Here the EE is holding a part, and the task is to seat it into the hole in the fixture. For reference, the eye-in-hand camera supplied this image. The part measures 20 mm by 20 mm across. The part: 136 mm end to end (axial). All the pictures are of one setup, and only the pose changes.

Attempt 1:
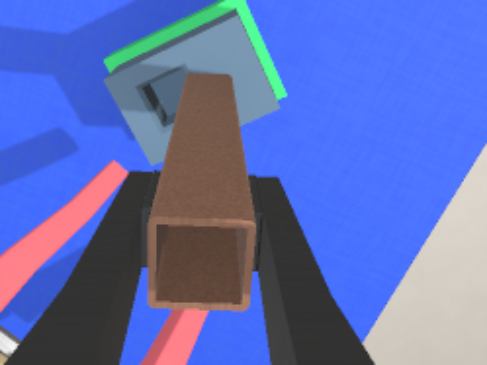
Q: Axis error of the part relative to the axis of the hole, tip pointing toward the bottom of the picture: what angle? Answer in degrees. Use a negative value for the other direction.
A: +0.5
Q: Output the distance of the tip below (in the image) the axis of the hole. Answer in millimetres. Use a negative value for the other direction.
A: -1.8

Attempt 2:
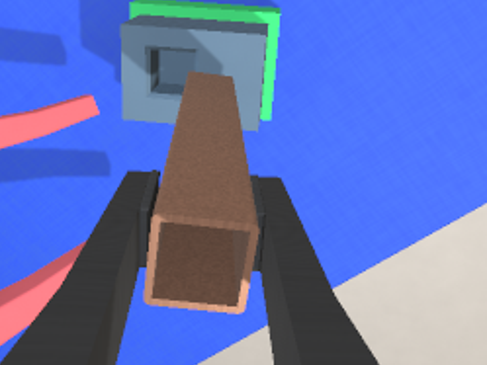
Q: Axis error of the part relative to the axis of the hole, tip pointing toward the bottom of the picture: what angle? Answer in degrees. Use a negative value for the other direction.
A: +2.5
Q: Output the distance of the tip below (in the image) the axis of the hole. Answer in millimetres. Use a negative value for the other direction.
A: +6.9

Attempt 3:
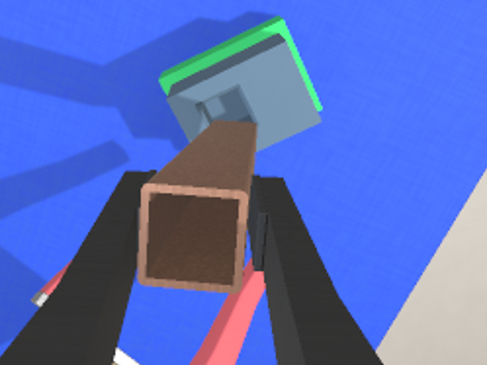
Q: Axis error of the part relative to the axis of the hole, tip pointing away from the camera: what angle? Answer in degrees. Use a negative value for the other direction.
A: +11.9
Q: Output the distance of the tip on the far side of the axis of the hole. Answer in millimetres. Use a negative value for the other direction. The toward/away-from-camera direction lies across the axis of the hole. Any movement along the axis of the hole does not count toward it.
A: +4.9

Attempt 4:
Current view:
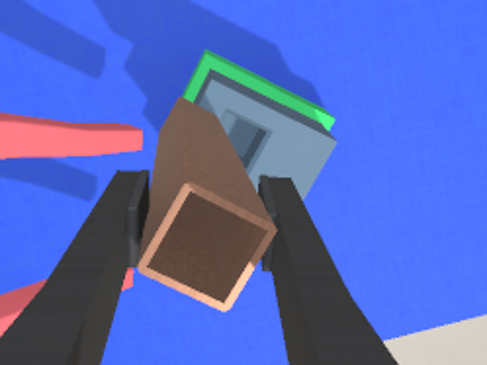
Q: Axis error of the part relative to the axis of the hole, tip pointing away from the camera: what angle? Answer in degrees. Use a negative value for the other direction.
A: +4.7
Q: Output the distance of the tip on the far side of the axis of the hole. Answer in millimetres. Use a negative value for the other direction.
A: -10.3

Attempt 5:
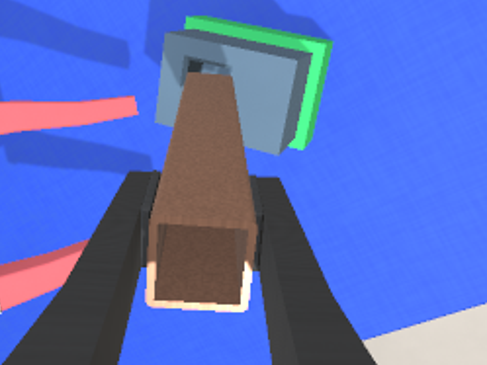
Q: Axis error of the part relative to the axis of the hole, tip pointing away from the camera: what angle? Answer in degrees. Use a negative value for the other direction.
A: +19.0
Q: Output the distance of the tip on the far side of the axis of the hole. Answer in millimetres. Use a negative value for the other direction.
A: -7.2

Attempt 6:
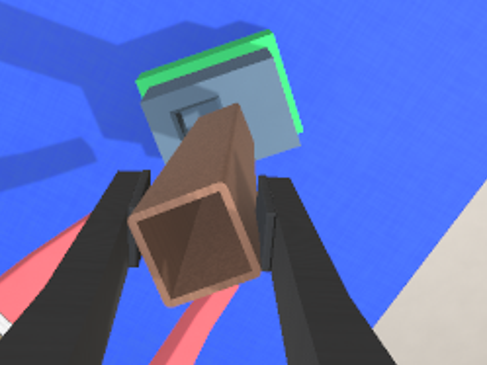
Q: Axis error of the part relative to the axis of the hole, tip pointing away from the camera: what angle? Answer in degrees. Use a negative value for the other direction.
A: +7.9
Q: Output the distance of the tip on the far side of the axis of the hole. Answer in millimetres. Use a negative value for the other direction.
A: -2.6

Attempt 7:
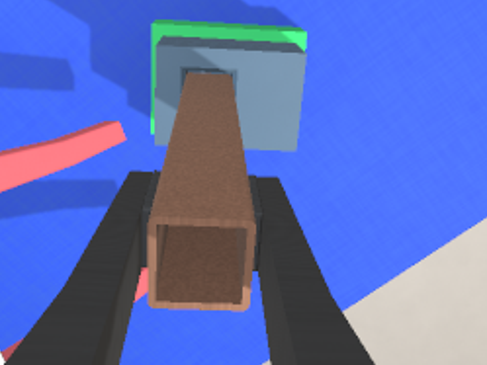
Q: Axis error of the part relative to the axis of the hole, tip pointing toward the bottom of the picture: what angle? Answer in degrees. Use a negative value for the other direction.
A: 0.0
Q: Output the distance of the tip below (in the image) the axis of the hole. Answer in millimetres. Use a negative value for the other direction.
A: 0.0

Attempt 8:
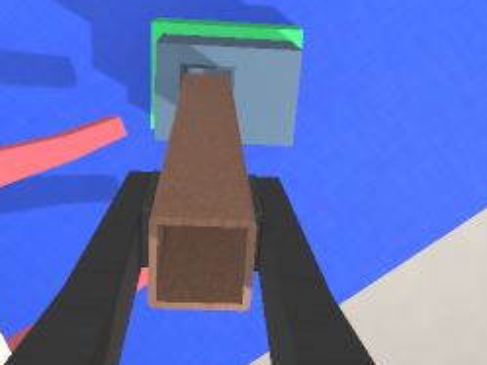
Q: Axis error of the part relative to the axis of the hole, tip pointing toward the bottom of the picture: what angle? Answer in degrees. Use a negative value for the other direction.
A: 0.0
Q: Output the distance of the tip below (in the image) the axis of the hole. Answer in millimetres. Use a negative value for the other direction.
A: +0.1
